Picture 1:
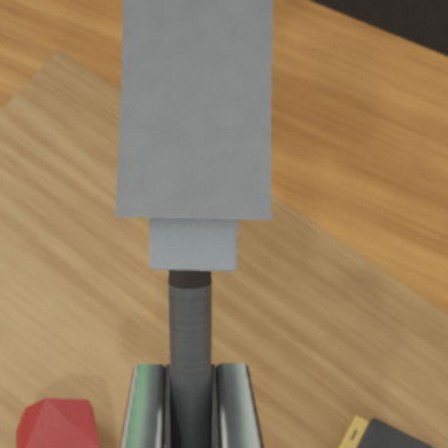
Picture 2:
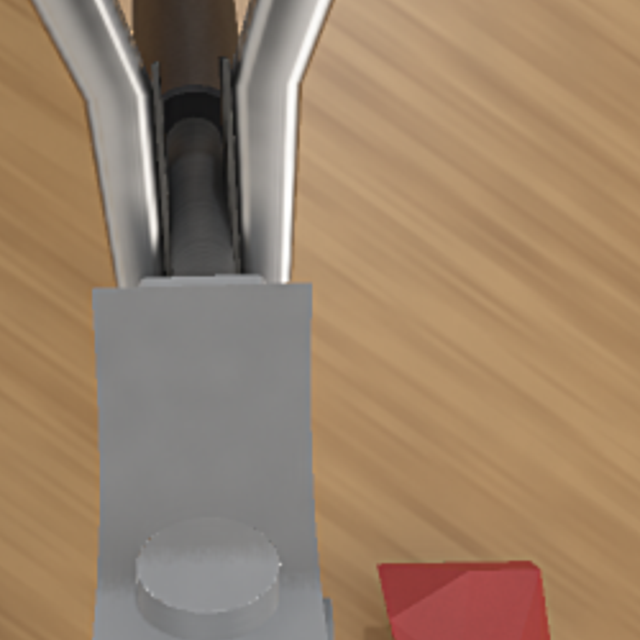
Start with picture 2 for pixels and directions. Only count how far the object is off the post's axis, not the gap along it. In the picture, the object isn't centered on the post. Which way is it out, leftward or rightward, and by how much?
Leftward, 1 mm
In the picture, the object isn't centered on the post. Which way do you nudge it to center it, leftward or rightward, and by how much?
Rightward, 1 mm
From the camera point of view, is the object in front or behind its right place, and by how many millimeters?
In front, 4 mm
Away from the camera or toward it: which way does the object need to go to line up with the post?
away
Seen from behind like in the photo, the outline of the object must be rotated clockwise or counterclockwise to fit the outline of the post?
counterclockwise
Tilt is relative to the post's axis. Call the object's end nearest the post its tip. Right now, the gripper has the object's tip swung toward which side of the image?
Right
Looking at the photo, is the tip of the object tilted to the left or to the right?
To the right.
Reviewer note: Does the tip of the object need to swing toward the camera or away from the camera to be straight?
The tip needs to swing 2.1° away from the camera.
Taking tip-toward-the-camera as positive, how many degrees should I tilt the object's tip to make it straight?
-2.1 degrees
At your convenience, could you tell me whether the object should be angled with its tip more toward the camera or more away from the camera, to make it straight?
Away
